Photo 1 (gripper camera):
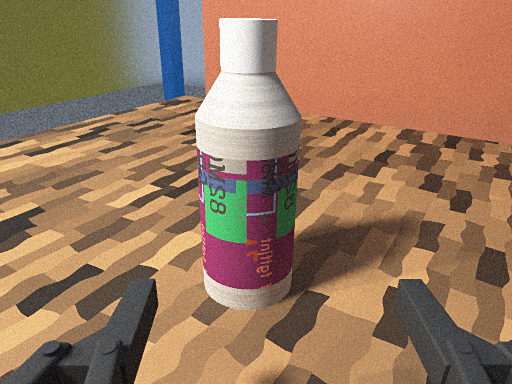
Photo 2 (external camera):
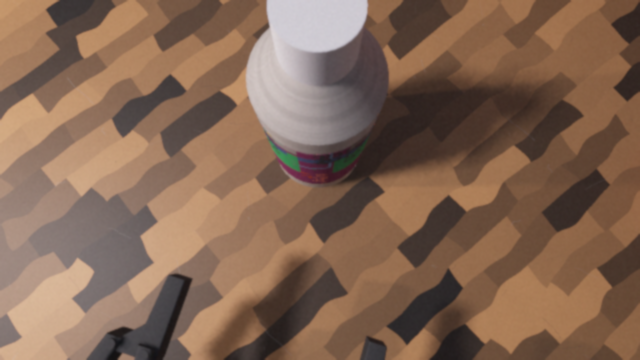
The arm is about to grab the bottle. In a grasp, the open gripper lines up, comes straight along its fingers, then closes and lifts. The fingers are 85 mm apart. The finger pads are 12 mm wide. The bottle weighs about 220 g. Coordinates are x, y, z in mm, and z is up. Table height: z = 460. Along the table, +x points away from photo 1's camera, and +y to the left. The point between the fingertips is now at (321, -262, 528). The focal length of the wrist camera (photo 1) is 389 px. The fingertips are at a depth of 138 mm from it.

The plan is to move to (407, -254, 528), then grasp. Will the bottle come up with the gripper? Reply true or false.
true

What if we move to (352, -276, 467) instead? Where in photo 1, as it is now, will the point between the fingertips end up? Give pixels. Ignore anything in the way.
(297, 349)

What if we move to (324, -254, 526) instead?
(255, 289)

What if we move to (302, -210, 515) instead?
(118, 359)

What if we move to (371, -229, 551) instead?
(199, 175)
